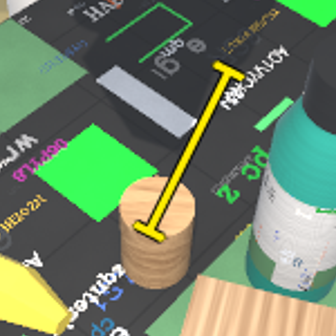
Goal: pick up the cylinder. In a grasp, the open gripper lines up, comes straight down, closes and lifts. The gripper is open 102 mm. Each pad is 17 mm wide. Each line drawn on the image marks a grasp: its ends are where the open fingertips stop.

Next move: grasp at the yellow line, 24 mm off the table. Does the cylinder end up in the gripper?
No
